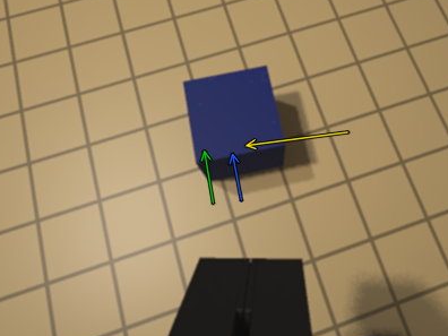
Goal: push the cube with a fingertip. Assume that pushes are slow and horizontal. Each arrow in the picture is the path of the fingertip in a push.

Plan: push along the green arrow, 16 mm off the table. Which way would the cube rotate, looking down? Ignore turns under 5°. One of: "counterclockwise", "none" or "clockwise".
clockwise
